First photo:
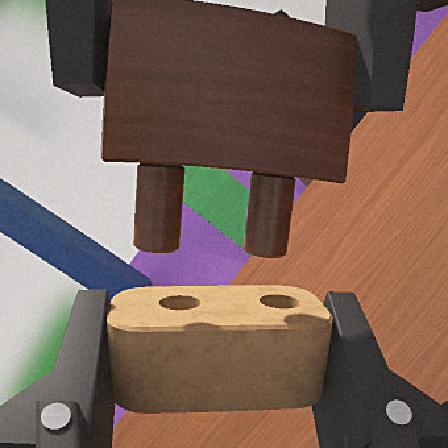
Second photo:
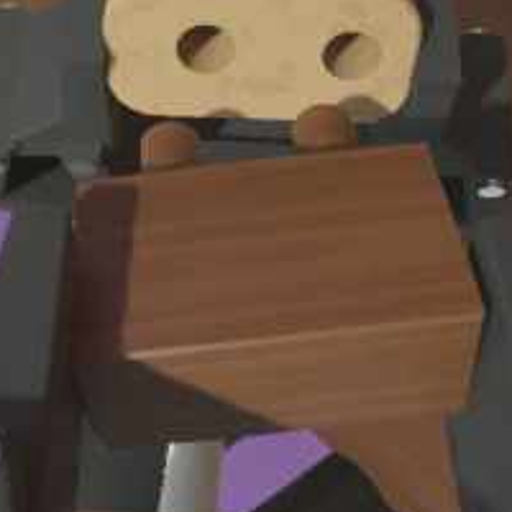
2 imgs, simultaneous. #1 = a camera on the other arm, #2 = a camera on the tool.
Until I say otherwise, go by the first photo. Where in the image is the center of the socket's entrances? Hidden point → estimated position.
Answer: [230, 301]
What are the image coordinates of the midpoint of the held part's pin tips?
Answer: [212, 251]
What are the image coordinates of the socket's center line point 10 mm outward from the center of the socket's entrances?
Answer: [232, 251]
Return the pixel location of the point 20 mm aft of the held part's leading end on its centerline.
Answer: [222, 136]
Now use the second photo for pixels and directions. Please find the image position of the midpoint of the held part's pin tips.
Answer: [246, 134]
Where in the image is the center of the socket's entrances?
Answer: [279, 52]
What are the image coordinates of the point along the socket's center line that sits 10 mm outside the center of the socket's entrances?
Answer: [282, 97]
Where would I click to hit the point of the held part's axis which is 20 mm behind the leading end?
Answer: [261, 241]
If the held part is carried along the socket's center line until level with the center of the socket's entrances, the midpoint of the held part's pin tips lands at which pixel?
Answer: [245, 81]
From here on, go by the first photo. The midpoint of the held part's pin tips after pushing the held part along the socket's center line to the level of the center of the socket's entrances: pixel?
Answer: [210, 311]
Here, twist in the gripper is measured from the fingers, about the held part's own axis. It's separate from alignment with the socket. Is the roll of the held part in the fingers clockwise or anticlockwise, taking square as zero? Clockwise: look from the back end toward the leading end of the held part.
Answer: anticlockwise
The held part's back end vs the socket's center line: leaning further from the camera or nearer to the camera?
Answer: further
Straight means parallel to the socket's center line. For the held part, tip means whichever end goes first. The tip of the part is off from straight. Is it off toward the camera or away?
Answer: toward
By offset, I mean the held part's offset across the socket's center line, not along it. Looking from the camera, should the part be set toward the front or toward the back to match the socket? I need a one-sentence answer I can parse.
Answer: It should be set toward the back.
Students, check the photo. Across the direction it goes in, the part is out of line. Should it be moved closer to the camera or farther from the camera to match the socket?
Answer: Farther
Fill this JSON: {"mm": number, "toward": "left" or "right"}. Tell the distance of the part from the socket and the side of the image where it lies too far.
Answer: {"mm": 3.6, "toward": "left"}
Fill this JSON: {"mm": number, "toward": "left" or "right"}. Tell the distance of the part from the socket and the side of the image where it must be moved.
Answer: {"mm": 3.6, "toward": "right"}
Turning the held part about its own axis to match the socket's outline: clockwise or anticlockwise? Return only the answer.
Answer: clockwise
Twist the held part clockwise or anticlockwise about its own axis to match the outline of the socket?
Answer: clockwise
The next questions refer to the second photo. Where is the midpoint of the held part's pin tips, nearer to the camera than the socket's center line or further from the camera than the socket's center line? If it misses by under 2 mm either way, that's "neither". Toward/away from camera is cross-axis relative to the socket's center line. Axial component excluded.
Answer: further
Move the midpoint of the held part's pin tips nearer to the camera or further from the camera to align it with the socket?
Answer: nearer
